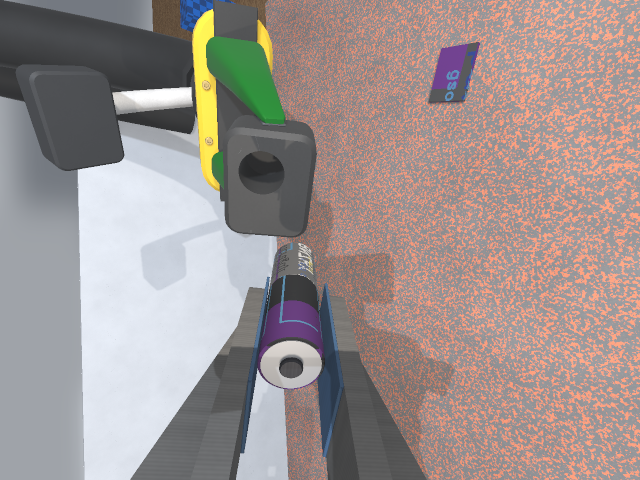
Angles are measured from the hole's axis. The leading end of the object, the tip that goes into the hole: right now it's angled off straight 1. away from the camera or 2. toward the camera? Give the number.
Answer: 1

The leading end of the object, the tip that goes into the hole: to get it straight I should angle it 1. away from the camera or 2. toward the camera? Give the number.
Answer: 2

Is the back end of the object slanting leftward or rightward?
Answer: It slants leftward.

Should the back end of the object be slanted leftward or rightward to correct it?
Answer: It should be slanted rightward.

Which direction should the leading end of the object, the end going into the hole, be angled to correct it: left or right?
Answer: left

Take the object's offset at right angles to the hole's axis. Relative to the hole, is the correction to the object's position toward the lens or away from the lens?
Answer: Toward the lens

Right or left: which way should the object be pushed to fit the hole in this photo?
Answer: It should be pushed to the left.

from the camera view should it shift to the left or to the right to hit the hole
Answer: to the left

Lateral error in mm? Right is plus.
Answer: 14 mm
